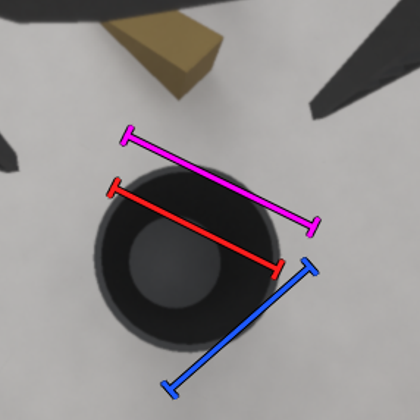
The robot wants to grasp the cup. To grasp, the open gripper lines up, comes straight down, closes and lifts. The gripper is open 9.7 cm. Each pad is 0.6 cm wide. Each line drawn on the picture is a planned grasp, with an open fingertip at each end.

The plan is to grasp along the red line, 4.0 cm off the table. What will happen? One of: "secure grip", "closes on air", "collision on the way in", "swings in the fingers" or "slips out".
secure grip
